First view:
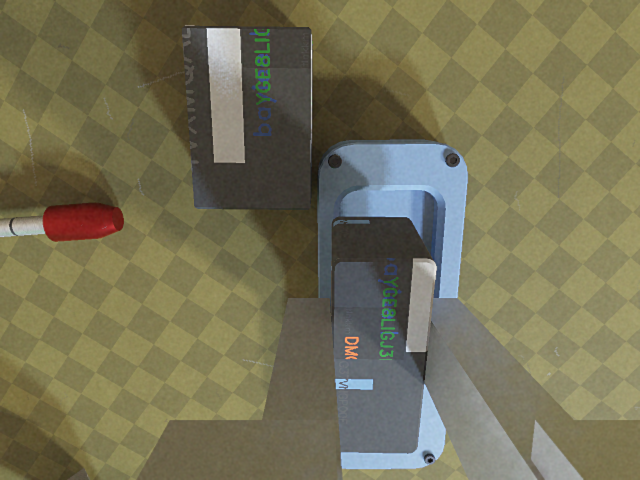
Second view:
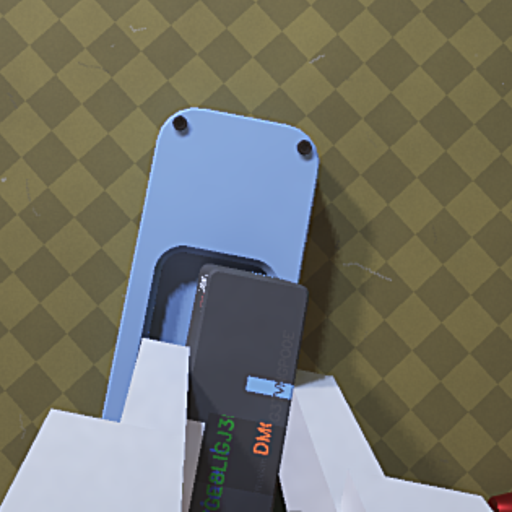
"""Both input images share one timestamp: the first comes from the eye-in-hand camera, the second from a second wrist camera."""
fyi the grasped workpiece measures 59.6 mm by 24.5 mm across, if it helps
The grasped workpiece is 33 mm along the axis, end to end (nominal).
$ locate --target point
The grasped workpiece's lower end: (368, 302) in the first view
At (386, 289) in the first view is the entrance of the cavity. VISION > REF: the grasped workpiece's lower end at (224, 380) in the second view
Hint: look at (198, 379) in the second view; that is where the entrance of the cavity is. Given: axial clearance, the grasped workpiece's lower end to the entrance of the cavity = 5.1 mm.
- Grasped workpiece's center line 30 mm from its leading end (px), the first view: (377, 359)
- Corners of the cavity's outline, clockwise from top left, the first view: (339, 191), (440, 190), (427, 376), (338, 376)
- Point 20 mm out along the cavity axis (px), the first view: (396, 316)
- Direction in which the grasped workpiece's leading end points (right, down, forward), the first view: [0.03, -0.35, 0.94]
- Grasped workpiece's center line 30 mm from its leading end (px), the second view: (235, 404)
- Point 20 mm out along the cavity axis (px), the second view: (199, 400)
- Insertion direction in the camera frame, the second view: [-0.02, 0.08, 1.00]
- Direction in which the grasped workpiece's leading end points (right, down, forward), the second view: [-0.06, 0.16, 0.99]
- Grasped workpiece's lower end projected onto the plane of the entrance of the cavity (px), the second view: (223, 375)
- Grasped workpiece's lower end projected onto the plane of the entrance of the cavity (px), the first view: (366, 296)
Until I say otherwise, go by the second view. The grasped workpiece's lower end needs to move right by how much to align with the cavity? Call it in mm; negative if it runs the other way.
-7.0
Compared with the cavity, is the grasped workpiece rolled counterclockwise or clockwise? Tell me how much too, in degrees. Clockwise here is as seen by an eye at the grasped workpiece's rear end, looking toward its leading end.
0°
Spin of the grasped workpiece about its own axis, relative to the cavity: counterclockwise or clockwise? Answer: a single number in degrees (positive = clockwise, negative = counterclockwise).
0
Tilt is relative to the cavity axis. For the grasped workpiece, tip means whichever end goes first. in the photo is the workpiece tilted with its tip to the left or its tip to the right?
left
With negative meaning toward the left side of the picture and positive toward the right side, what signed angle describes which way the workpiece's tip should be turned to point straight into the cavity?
+2°
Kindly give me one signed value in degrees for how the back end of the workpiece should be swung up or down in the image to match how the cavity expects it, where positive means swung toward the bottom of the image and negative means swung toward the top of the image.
+4°
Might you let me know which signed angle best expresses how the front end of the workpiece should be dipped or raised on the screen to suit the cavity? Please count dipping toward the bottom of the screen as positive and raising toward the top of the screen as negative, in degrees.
-4°
